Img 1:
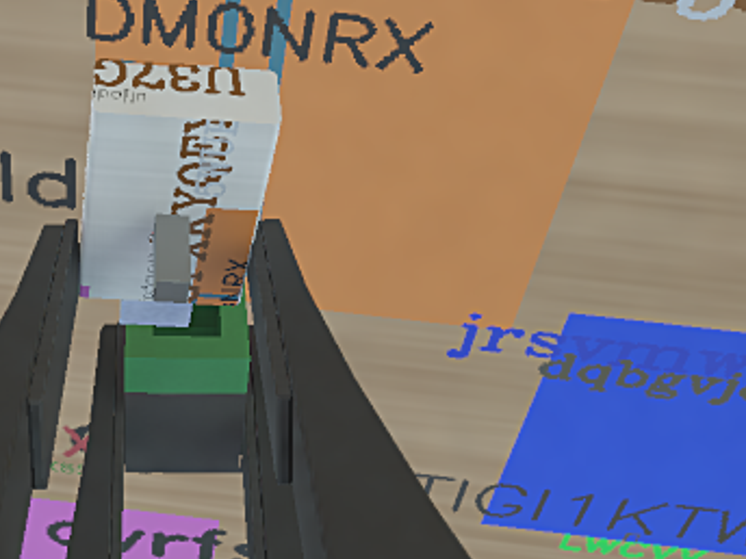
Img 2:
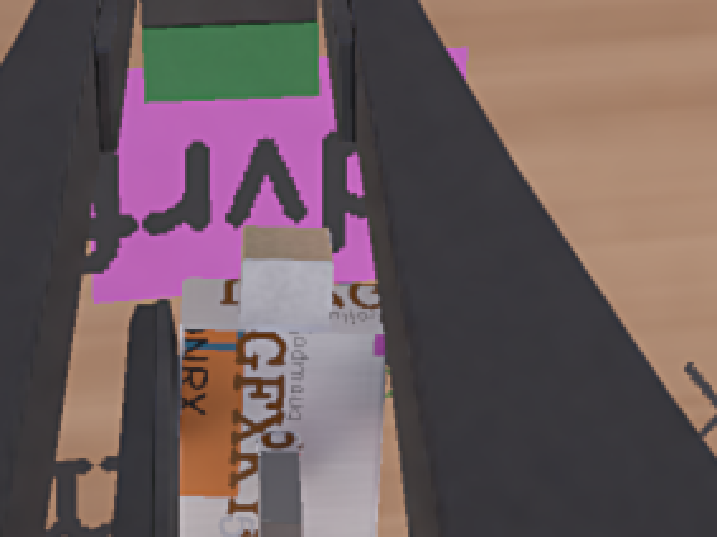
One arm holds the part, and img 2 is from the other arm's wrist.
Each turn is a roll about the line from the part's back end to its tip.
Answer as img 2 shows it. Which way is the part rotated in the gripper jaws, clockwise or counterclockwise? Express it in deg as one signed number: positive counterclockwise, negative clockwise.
0
